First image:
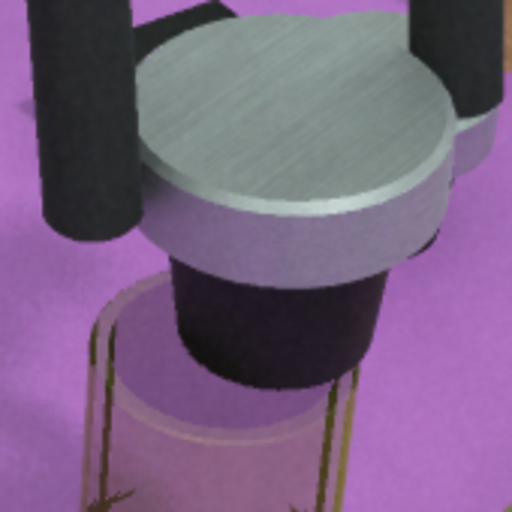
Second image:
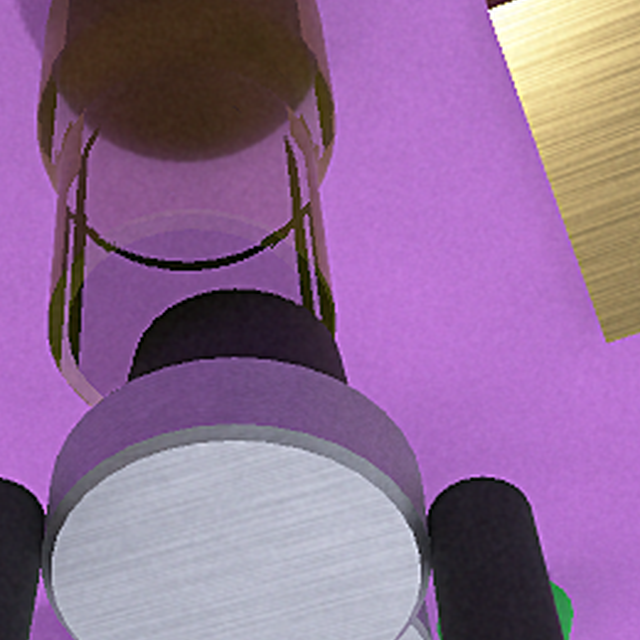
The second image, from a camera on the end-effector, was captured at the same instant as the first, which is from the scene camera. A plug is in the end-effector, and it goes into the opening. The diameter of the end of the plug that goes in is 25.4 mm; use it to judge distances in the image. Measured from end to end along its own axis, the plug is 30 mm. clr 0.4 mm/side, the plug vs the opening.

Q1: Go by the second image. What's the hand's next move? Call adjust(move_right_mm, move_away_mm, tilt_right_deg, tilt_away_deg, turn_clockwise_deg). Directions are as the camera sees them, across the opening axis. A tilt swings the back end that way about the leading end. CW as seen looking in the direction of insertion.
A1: adjust(-4.6, -2.7, 2, 0, 0)

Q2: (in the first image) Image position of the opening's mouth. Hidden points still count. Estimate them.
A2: [225, 348]

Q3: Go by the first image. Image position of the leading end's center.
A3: [275, 322]

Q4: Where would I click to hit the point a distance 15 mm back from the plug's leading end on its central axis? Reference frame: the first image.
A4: [281, 215]

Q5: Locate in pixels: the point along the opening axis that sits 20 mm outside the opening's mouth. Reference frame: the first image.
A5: [238, 203]

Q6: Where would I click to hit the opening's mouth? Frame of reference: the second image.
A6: [192, 331]

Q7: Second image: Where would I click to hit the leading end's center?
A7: [237, 373]

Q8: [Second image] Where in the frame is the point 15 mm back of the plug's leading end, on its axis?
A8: [236, 469]

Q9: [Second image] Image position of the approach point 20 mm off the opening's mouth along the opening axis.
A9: [195, 458]

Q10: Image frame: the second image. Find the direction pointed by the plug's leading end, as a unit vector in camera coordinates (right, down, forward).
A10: [0.00, -0.61, 0.79]

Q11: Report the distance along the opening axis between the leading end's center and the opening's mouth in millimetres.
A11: 4 mm

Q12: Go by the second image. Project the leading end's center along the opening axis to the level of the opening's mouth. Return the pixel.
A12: [236, 350]

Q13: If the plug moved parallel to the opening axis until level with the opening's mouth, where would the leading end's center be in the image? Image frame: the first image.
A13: [272, 350]

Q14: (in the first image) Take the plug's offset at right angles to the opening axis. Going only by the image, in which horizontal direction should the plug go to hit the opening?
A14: Leftward
